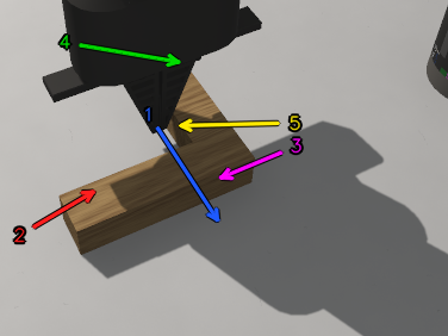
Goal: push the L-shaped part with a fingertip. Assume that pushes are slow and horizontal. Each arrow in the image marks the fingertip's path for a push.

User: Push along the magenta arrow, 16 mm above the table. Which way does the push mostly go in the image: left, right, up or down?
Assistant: left

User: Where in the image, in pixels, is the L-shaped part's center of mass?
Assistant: [167, 143]

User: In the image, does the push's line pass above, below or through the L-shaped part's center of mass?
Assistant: Below it

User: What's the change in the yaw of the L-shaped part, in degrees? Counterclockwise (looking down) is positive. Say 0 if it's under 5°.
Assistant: -17
